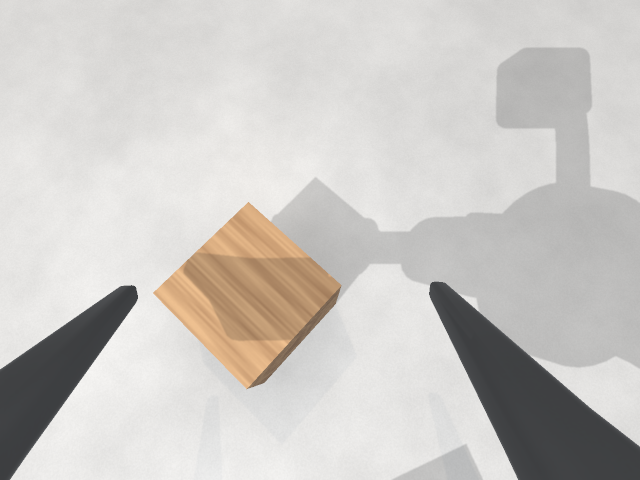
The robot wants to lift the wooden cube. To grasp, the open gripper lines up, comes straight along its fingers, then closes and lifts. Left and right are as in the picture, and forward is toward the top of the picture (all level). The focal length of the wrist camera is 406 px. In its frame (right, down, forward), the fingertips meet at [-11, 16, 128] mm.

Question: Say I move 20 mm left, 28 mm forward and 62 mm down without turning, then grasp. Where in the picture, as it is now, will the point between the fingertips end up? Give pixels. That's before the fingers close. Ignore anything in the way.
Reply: [254, 254]

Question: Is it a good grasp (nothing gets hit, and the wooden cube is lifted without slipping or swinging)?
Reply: Yes.

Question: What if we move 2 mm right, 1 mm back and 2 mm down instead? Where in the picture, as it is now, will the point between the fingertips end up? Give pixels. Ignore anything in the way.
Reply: [291, 296]

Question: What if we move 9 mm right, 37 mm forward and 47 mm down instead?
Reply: [312, 227]

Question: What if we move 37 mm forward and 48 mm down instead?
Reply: [294, 228]
